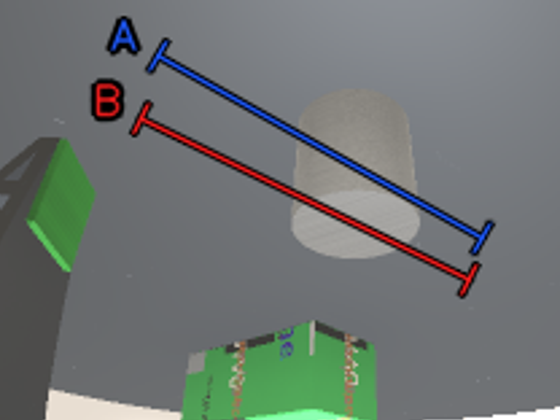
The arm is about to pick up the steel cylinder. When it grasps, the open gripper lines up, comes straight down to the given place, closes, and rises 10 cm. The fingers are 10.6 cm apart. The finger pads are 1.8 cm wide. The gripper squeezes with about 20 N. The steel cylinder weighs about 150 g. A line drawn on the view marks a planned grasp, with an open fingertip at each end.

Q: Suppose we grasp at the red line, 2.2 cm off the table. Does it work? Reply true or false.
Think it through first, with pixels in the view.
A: Open fingertips: [141, 118] and [469, 279]
Way in: clear.
The fingers overlap it by 0.8 cm from their tips.
Width at the pads: 2.8 cm
Once gripped, the pads press on it about 5° from head-on.
Weight: about 150 g
Center of mass: [354, 174], 0.8 cm horizontally from the middle of where it's gripped
The pads can hold that.
Answer: true
